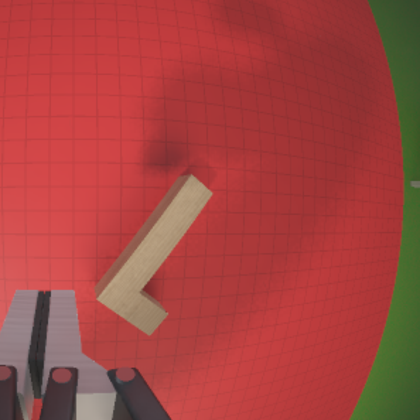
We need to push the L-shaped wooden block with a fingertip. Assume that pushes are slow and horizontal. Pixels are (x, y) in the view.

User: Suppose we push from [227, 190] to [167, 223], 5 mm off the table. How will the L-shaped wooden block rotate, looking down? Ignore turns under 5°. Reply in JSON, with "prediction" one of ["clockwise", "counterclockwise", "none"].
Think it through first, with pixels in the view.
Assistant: In the view, it goes mostly left.
The center of mass is at [150, 257].
The push's line passes above the center of mass.
Pushing left, above the center of mass, turns it counterclockwise.
Answer: {"prediction": "counterclockwise"}
